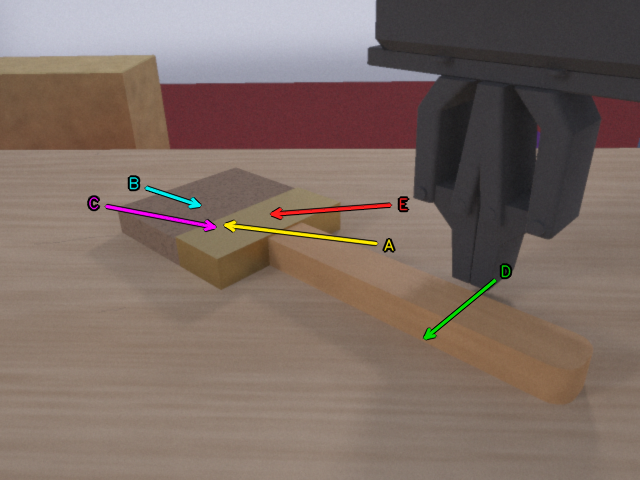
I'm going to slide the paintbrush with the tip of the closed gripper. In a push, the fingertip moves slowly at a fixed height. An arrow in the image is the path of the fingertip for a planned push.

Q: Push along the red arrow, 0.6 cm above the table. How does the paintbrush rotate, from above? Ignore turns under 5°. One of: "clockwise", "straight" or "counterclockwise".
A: counterclockwise
